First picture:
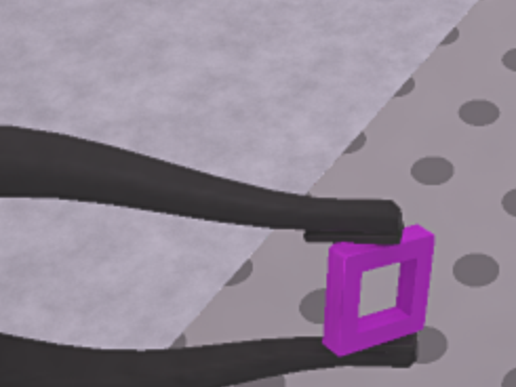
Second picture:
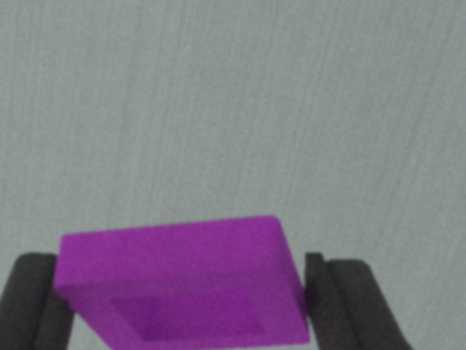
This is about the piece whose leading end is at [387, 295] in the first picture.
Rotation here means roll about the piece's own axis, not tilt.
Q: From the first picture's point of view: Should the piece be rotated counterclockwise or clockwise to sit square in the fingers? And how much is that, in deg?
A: 15 deg counterclockwise
